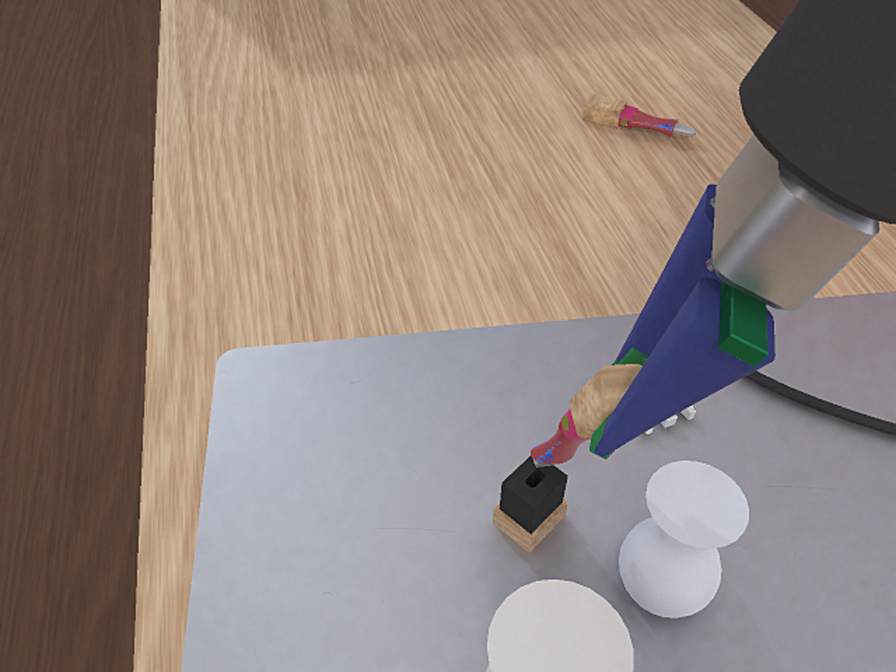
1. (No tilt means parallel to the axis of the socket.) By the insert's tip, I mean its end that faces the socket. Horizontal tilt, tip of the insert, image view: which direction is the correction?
Right

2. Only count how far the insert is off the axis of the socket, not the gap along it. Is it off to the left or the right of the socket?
right

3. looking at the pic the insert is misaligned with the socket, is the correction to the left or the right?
to the left

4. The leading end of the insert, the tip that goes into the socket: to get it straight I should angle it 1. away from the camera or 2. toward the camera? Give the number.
2

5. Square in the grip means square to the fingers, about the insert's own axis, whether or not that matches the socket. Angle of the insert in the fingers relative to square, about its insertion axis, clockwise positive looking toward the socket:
-33°

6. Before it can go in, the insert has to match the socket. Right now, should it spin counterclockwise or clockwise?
counterclockwise

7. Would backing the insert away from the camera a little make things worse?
Yes
